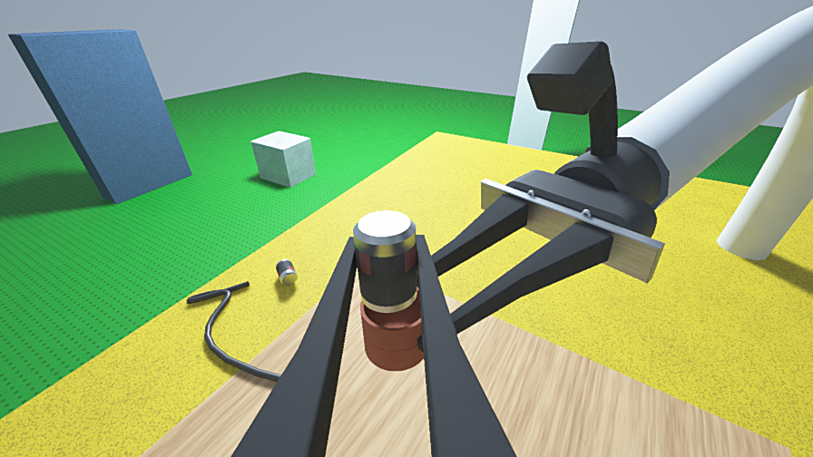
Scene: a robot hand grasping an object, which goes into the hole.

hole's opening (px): (395, 304)
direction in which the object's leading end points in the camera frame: [0.02, 0.86, 0.50]

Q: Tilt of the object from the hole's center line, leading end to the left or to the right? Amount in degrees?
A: 1° right
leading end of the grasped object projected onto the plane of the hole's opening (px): (390, 312)
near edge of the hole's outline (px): (396, 327)

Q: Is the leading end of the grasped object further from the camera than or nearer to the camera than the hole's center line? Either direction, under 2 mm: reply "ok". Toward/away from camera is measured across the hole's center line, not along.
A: nearer

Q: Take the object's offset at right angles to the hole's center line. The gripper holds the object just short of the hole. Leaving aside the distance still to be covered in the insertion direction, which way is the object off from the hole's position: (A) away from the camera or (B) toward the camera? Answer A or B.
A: B
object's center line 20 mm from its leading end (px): (386, 253)
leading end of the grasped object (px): (389, 296)

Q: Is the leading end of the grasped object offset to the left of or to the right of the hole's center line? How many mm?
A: 2.2 mm left

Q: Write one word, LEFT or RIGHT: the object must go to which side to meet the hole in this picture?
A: RIGHT
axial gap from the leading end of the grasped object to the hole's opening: 8.6 mm
